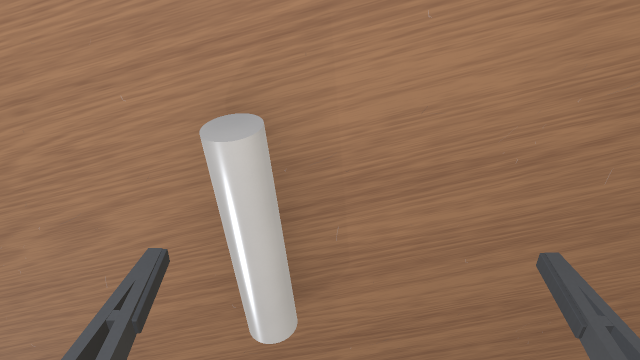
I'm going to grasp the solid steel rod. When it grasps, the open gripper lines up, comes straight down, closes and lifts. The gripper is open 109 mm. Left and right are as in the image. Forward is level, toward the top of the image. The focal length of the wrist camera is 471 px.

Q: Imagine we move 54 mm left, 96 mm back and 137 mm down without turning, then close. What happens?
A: It's held firmly, and lifts cleanly.

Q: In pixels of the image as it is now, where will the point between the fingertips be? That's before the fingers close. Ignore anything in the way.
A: (253, 227)

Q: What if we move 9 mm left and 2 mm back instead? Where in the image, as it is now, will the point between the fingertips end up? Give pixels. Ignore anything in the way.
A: (321, 261)

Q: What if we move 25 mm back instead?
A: (350, 314)

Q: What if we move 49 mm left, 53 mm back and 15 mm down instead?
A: (218, 335)

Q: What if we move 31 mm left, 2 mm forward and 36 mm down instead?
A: (261, 185)

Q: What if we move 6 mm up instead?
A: (354, 270)

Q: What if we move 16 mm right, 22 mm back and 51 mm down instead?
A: (384, 214)

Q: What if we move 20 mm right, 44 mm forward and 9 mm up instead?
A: (448, 138)

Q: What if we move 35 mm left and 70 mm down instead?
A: (260, 145)
